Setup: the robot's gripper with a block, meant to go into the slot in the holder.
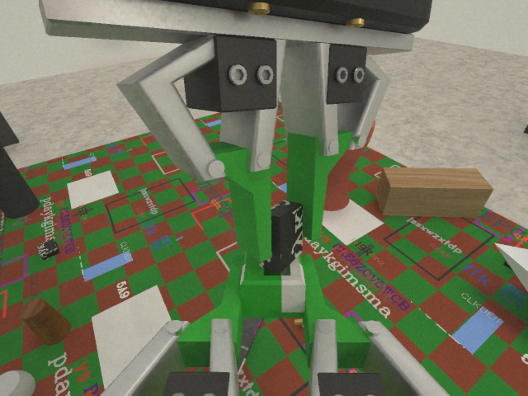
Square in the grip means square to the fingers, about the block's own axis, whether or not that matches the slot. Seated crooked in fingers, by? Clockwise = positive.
-21.7°

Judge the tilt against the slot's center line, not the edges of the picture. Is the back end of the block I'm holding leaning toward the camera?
No.

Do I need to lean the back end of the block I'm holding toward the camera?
Yes.

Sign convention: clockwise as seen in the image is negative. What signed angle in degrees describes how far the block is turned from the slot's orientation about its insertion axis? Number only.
-31.5

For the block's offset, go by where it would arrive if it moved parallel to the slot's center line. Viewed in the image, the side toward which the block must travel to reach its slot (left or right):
Left
